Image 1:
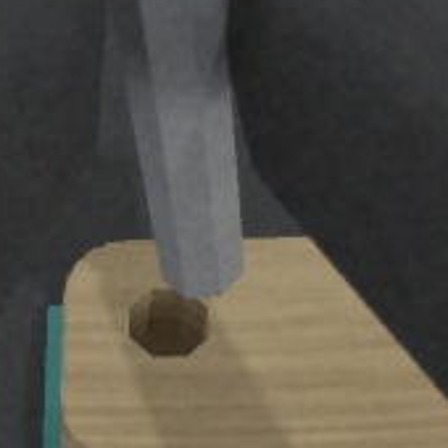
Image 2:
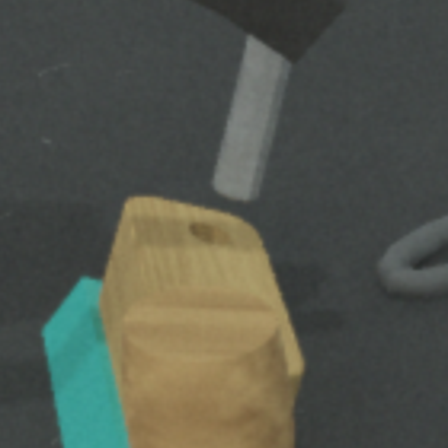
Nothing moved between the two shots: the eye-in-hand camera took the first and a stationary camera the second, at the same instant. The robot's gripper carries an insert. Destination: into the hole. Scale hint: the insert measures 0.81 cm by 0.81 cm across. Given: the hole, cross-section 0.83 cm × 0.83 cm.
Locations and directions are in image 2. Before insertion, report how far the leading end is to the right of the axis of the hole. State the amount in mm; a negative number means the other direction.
2.1
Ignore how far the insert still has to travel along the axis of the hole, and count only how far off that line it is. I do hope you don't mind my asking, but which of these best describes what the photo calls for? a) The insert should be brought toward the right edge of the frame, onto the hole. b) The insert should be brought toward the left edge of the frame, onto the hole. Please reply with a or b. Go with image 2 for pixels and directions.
b
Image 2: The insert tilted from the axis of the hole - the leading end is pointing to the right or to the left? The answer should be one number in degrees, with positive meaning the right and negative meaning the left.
2
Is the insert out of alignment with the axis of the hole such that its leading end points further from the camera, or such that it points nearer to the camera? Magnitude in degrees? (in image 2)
nearer, 8°
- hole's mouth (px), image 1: [169, 322]
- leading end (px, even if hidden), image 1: [202, 264]
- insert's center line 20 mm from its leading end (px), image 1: [188, 156]
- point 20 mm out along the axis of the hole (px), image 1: [183, 228]
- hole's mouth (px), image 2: [210, 233]
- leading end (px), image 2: [234, 193]
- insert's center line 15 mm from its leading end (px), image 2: [253, 118]
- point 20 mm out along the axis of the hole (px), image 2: [237, 139]
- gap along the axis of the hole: 10.3 mm
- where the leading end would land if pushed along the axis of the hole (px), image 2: [220, 242]
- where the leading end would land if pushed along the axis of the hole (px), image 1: [194, 310]
